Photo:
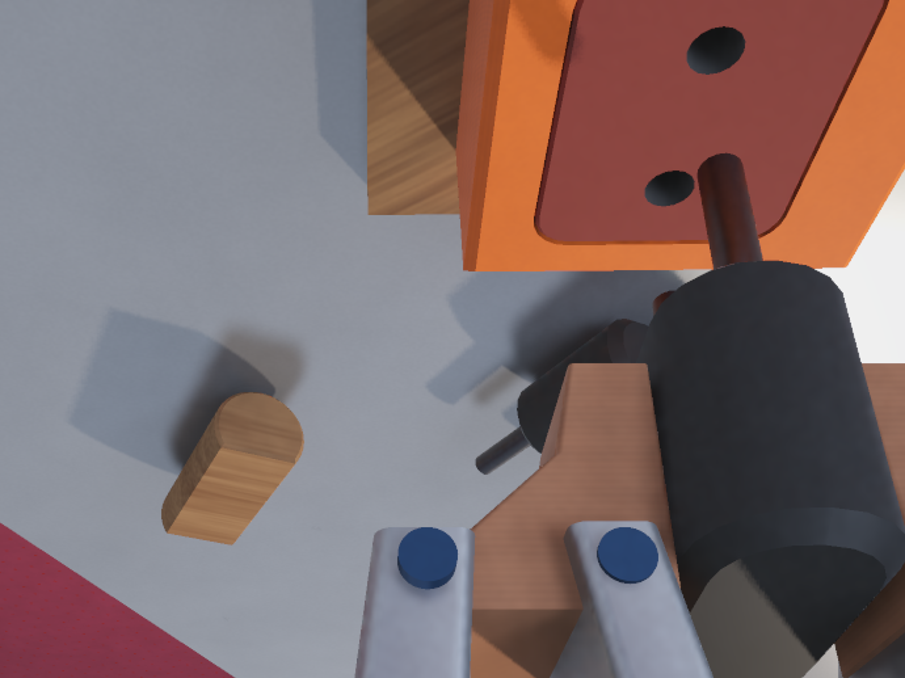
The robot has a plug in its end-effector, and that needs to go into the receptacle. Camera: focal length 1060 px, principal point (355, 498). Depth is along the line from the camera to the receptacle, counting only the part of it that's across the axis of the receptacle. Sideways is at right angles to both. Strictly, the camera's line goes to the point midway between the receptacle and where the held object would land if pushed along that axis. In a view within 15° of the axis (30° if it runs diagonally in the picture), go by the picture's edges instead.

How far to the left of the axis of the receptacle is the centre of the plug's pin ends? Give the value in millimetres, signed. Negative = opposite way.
2.1
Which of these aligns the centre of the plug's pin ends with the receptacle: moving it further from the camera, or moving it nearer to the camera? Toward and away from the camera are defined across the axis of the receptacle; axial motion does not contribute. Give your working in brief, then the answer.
Leading end at (693, 238), receptacle at (690, 124)
Gap along the axis ≈ 12.1 mm
Pushed straight in, it lands at (677, 157)
Its miss has a component of 27.0 px further from the camera
Scale that way ≈ 6.53 px/mm
Offset = 27.0 / 6.53 = 4.1 mm
Final answer: Nearer
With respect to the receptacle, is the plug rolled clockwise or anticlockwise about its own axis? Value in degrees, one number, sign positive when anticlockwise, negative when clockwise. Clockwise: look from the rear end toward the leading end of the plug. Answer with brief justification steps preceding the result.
Across its leading end, its midline runs from (674, 237) to (713, 239)
Matched to the receptacle, that would run from (673, 238) to (713, 239)
So it's rolled about 1° clockwise
Final answer: -1
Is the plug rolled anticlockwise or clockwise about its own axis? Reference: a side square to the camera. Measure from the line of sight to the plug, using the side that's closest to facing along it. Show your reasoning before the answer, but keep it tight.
Across its leading end, its midline runs from (674, 237) to (713, 239)
Square to the camera, that would run from (673, 243) to (713, 234)
So it's rolled about 22° clockwise
Final answer: Clockwise
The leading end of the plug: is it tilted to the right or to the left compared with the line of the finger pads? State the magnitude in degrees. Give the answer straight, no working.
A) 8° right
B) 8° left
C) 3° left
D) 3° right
D
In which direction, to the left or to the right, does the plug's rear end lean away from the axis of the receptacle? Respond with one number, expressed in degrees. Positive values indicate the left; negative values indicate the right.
1
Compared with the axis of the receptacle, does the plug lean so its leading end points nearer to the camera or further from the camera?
Further
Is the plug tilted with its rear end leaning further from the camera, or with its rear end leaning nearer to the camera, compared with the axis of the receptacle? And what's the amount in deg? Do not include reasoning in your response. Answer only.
Nearer, 5°
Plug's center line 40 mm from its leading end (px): (747, 562)
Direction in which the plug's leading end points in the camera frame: [0.06, -0.84, 0.54]
